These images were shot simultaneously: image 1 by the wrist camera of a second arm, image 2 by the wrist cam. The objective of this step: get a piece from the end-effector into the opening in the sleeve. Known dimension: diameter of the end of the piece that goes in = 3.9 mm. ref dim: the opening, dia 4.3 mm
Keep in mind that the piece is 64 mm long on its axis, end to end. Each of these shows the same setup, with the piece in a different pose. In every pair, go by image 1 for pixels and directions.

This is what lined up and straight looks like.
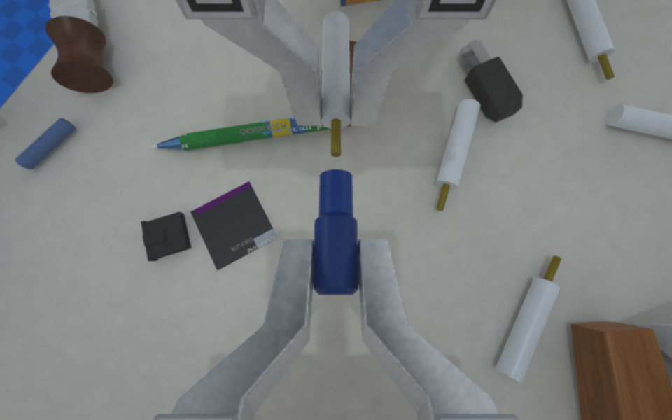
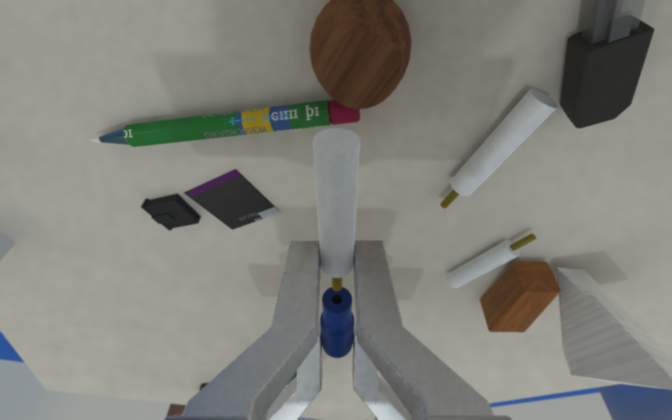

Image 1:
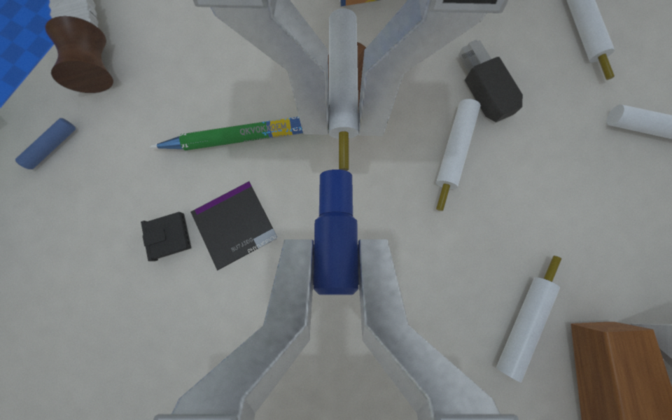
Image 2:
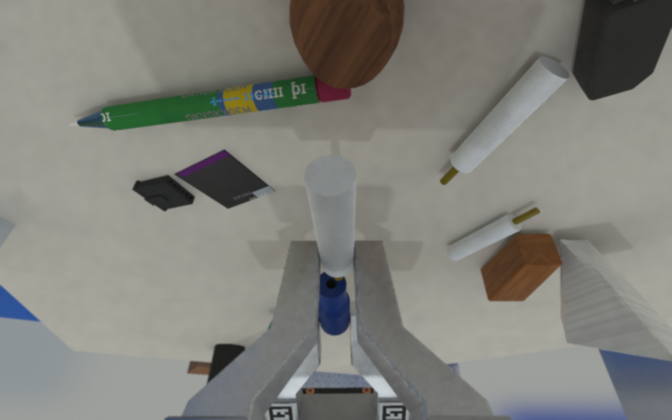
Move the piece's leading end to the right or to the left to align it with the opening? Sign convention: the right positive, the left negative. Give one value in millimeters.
-3

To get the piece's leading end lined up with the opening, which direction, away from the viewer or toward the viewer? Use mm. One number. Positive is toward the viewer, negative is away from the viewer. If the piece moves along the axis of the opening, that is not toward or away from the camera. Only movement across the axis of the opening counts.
2

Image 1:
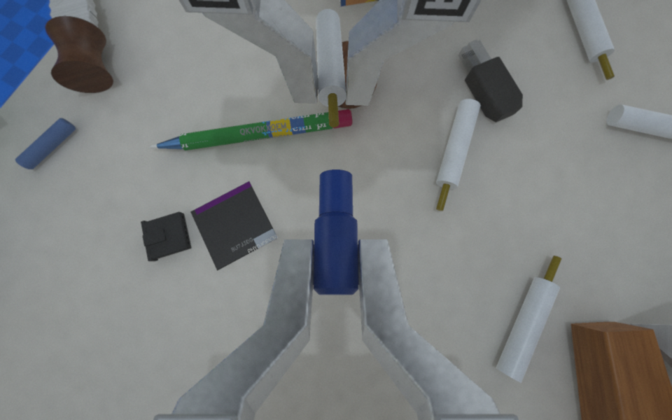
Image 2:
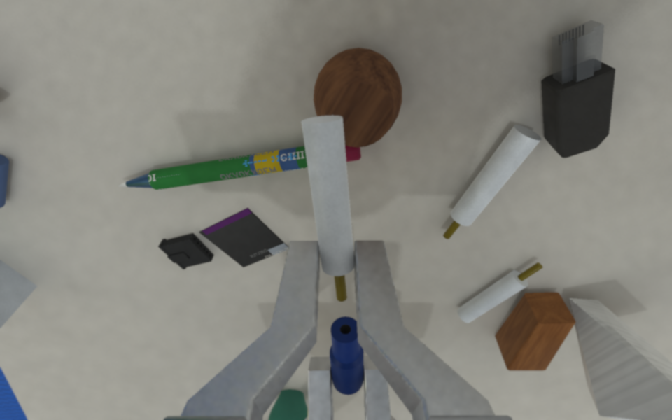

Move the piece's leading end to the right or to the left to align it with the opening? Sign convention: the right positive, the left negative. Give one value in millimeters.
1

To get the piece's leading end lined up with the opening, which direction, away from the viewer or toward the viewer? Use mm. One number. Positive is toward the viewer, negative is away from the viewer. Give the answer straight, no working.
-1

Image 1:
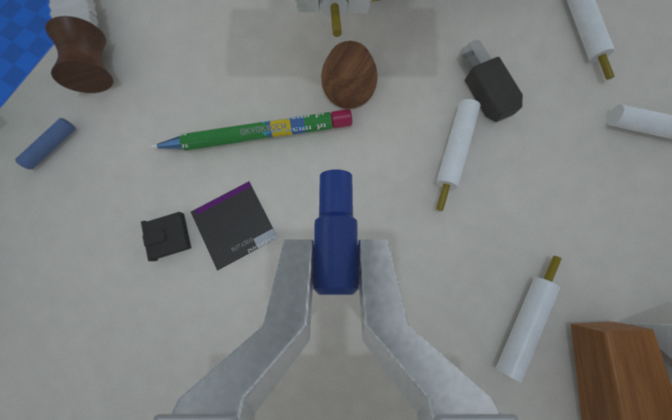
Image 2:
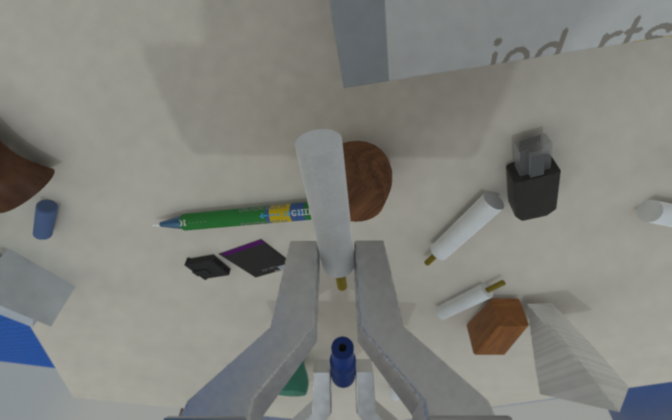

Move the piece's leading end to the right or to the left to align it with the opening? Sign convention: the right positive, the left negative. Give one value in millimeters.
-1

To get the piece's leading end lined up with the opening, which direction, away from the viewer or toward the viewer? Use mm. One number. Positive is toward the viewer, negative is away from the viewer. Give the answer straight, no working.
-3

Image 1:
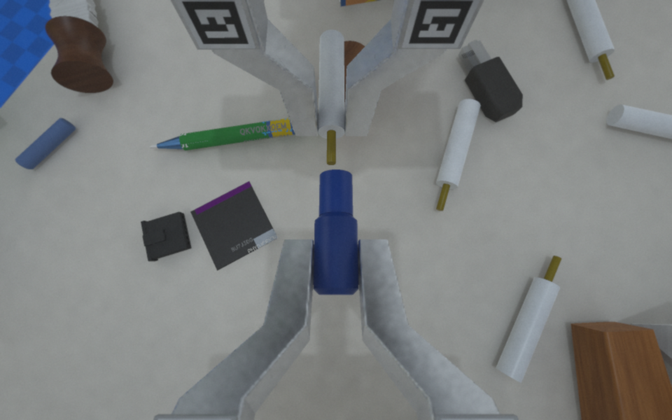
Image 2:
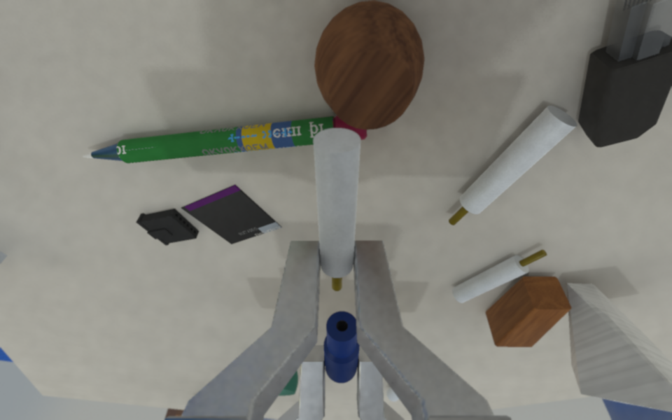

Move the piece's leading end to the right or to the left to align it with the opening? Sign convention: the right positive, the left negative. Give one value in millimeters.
2

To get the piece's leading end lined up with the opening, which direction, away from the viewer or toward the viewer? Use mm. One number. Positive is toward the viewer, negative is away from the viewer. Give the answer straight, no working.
11

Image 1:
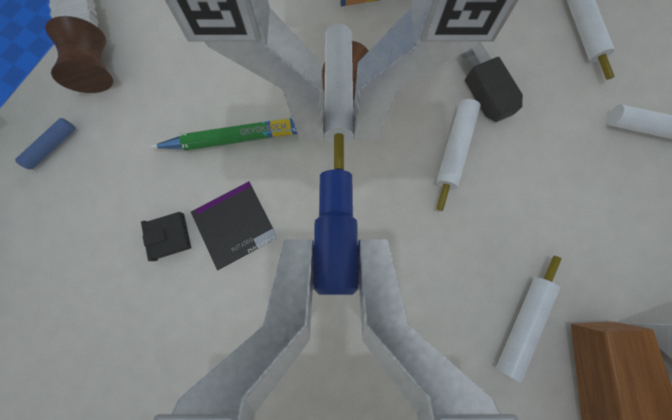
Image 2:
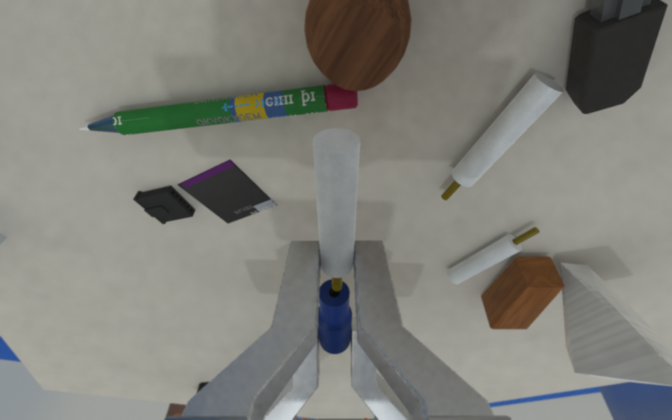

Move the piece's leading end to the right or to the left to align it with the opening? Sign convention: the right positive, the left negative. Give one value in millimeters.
-1

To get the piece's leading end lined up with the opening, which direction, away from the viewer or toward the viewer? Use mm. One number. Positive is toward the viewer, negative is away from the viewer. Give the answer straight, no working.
1
